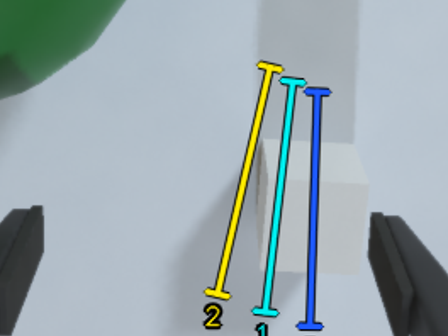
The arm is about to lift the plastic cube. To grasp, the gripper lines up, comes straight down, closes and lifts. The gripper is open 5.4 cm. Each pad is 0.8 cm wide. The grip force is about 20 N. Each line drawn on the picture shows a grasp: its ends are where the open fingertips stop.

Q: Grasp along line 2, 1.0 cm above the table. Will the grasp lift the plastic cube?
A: No.
